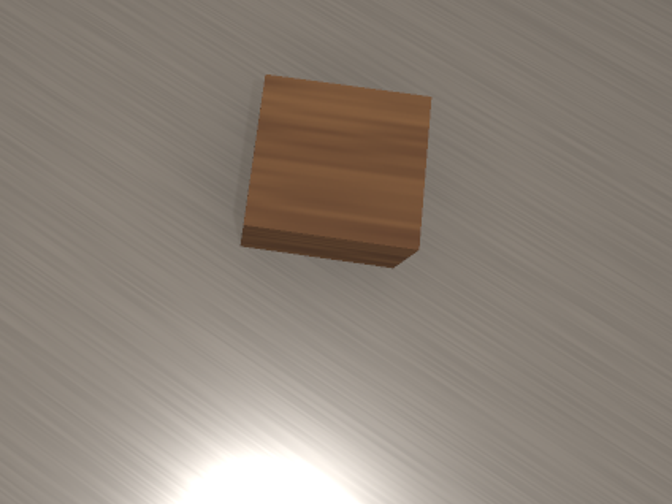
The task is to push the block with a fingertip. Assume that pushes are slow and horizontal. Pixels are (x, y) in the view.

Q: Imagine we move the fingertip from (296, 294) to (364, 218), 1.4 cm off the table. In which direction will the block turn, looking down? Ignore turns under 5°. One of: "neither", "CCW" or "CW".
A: CCW
